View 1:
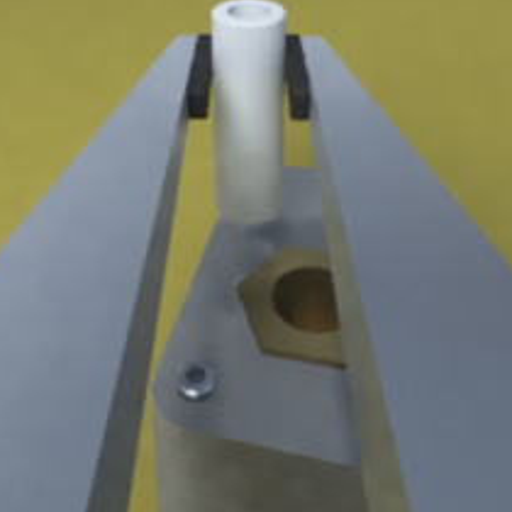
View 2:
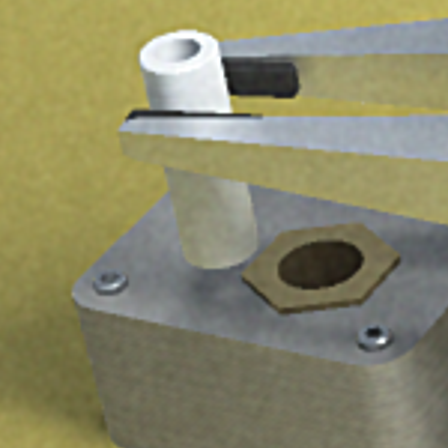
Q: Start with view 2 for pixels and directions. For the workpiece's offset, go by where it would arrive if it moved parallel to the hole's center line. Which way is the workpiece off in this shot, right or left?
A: It's off to the left.

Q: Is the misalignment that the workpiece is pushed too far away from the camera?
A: No
